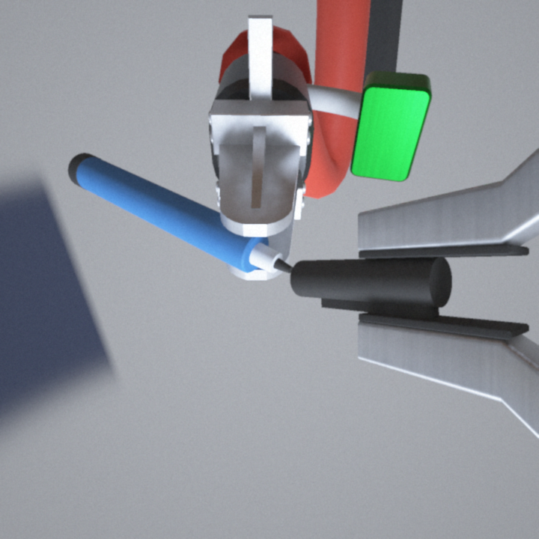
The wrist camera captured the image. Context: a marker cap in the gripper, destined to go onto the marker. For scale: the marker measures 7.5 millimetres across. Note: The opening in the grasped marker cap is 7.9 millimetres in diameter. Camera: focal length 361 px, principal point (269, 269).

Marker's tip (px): (290, 270)
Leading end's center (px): (302, 278)
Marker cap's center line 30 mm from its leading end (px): (400, 281)
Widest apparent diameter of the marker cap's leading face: 36 px
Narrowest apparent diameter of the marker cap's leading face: 25 px
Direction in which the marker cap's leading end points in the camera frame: [-0.65, 0.00, 0.76]
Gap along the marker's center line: 0.7 cm
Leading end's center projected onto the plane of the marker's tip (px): (281, 268)
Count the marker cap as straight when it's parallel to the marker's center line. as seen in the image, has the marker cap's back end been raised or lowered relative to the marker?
it's been raised.
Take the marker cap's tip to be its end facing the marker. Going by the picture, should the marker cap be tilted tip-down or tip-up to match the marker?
tip-up
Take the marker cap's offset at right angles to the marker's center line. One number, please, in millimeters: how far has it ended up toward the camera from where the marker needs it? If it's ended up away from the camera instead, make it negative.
+7 mm
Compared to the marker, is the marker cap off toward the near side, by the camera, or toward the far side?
Toward the near side, 7 mm.
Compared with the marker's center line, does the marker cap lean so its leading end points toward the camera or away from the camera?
Away
